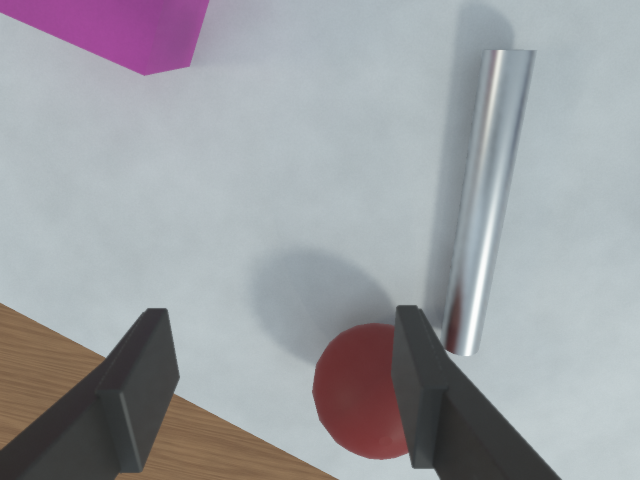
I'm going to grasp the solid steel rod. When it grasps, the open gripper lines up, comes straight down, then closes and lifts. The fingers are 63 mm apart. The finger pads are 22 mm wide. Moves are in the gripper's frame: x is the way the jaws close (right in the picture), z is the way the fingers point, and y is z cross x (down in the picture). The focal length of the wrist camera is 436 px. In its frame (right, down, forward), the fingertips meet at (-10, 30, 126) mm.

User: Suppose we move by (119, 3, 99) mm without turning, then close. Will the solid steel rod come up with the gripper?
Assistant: No

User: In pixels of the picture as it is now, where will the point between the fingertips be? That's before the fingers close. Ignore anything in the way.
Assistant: (535, 219)
